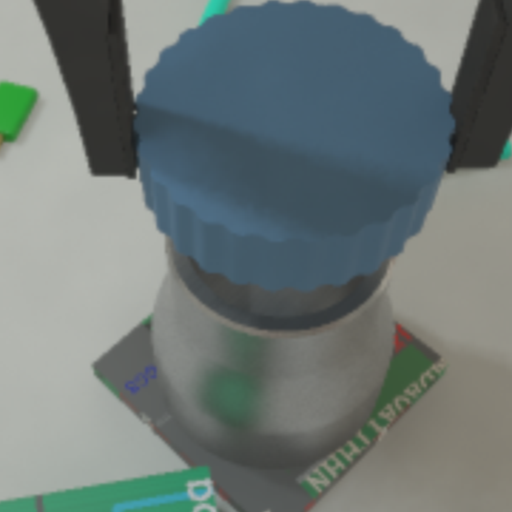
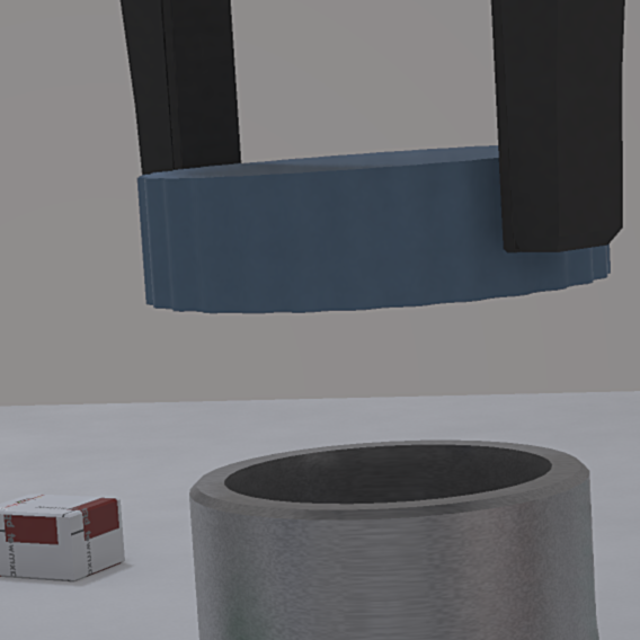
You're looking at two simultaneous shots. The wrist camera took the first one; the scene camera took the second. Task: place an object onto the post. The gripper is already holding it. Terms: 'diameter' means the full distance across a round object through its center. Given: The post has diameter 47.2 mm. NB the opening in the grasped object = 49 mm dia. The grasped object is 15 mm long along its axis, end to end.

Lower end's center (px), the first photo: (286, 166)
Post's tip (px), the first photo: (279, 234)
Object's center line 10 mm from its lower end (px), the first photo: (289, 129)
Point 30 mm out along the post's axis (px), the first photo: (289, 138)
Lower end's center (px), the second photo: (375, 286)
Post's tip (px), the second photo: (386, 472)
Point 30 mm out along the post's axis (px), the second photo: (371, 220)
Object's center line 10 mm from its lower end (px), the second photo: (370, 201)
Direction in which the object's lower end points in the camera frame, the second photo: [0.07, 0.99, 0.13]
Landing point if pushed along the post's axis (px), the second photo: (385, 472)
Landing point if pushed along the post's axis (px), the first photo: (279, 234)
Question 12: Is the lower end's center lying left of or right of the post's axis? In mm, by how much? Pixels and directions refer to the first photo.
0.1 mm left
